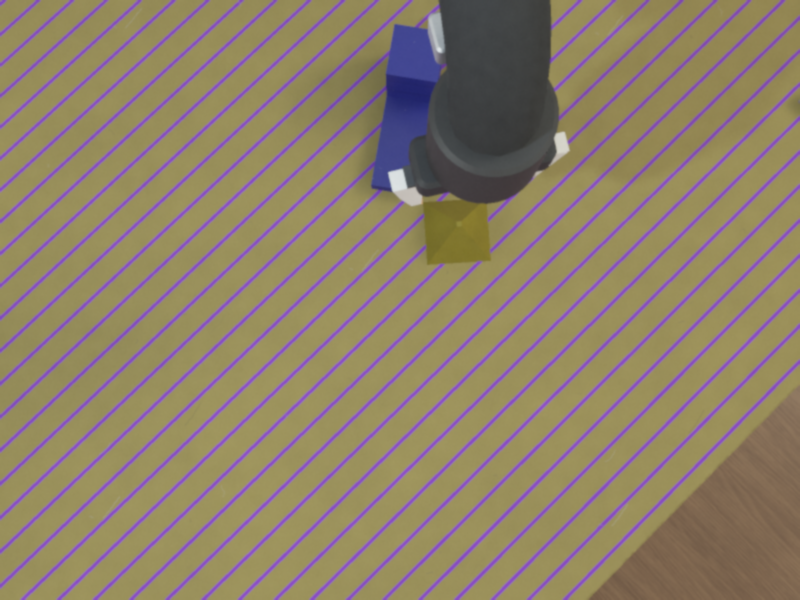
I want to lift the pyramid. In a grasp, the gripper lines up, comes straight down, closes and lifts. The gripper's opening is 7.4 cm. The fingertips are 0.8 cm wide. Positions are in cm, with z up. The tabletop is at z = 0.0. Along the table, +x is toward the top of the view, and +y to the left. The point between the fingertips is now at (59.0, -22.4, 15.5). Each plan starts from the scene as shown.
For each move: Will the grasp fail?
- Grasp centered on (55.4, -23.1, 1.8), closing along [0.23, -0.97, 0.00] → Yes.
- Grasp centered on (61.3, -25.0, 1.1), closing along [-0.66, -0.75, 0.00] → Yes.
